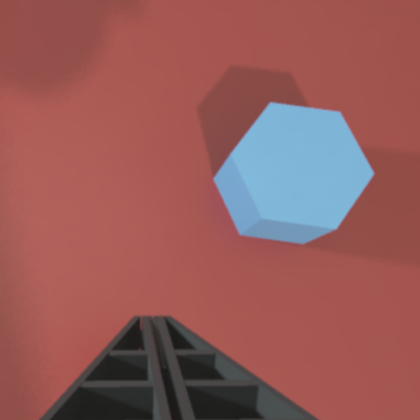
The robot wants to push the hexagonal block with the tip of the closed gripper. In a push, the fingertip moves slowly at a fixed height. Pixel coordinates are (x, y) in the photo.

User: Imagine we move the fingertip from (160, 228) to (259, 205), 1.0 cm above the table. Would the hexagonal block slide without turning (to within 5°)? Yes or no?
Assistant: No

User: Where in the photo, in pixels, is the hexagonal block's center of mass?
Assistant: (287, 176)
